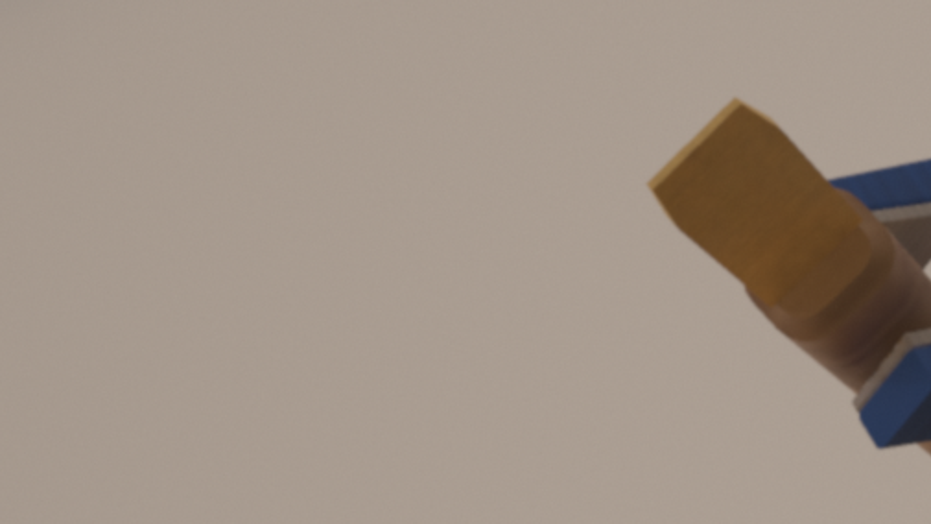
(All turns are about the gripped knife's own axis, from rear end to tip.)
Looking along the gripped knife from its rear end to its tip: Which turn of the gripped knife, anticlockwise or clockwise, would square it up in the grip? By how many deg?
10° anticlockwise
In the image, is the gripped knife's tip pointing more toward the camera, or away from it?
Toward
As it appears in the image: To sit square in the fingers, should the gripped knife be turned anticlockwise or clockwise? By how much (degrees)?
10° clockwise
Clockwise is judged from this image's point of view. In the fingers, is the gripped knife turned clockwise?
No
